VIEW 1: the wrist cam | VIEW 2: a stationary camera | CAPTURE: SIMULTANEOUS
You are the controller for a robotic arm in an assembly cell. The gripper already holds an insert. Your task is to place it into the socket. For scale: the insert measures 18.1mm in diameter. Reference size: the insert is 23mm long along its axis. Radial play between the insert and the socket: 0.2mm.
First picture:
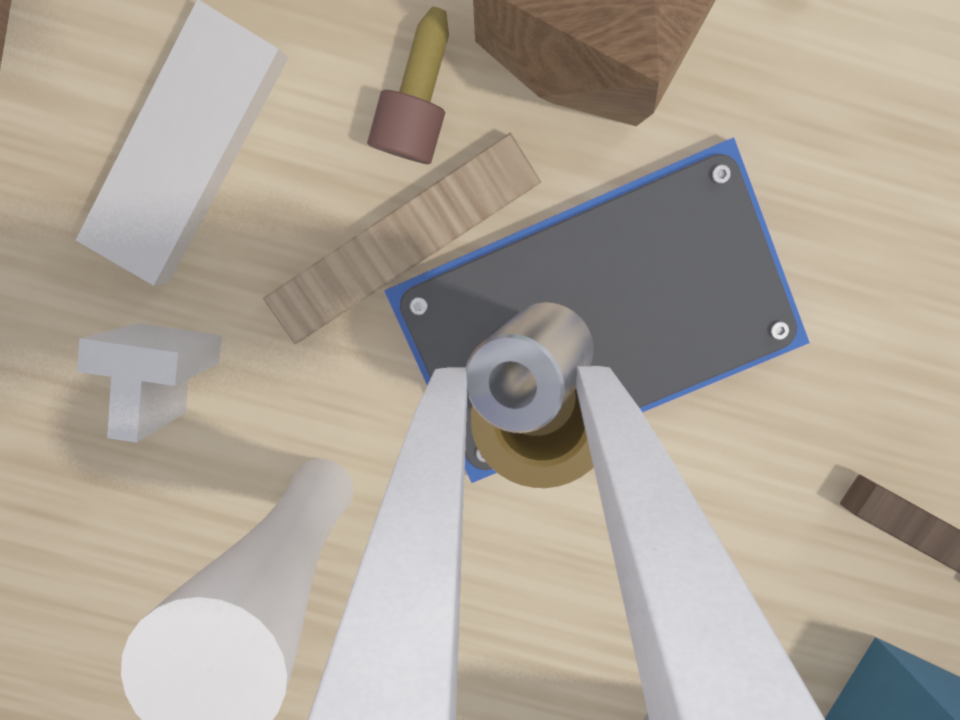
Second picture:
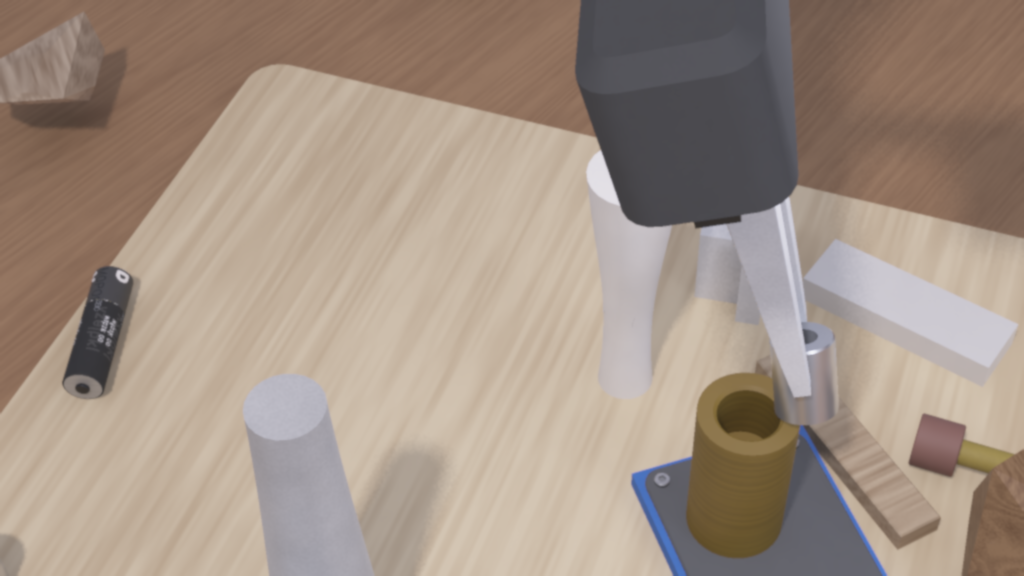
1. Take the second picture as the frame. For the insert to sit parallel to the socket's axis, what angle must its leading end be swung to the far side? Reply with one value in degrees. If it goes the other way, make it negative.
19
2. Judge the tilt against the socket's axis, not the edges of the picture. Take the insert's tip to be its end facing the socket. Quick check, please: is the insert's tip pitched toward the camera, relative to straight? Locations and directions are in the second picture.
Yes
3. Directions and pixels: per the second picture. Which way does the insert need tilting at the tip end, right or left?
Left
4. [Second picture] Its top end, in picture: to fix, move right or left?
right
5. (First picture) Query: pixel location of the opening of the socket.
(542, 419)
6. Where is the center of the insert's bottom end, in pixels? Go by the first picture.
(548, 346)
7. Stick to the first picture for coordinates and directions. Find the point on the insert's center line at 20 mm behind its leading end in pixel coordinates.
(518, 379)
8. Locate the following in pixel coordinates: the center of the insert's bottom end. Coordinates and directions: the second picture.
(806, 407)
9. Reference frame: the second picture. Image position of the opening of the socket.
(748, 413)
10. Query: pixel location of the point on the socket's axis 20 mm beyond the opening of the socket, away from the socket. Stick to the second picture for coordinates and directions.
(755, 369)
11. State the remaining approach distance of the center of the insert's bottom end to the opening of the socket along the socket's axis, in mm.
4.7 mm
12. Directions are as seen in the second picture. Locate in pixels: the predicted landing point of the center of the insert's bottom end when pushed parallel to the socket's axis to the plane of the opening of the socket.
(804, 418)
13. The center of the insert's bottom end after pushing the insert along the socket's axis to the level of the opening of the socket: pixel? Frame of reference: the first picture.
(546, 343)
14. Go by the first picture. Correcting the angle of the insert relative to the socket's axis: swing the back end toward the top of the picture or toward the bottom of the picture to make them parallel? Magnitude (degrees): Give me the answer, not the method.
up, 9°
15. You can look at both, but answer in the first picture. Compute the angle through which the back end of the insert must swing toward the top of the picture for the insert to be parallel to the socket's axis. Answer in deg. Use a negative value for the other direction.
9
